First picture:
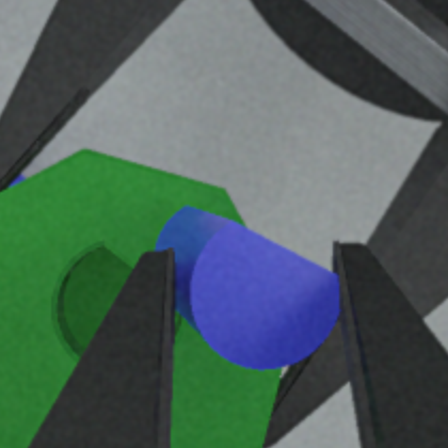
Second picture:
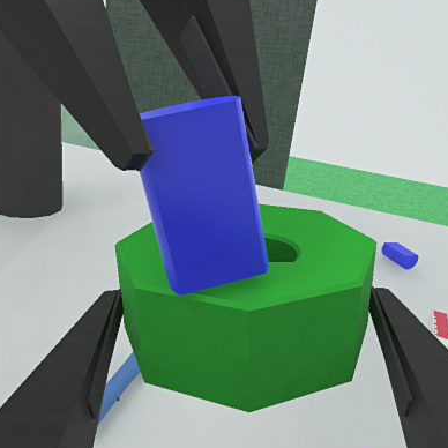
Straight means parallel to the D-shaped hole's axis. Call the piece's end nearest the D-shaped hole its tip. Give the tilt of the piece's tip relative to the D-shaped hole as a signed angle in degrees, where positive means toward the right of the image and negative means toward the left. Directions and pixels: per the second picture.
+10°
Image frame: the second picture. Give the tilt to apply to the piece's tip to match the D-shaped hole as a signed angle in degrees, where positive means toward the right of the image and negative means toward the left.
-10°
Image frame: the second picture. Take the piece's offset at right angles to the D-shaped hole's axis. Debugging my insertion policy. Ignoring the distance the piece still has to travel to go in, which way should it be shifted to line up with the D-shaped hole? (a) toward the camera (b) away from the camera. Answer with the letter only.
b
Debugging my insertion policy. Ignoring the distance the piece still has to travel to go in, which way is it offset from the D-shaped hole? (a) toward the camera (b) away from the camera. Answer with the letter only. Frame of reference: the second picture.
a
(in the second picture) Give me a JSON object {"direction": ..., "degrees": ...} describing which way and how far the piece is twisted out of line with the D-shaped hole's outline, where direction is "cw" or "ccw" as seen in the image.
{"direction": "ccw", "degrees": 12}
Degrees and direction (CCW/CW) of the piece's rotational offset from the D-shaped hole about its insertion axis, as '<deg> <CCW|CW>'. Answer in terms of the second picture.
12 CCW
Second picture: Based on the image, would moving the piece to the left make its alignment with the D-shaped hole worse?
Yes
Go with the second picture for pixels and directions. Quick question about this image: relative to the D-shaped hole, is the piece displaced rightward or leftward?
It's displaced leftward.
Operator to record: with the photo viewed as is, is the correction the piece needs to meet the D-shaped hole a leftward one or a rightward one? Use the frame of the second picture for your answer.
Rightward
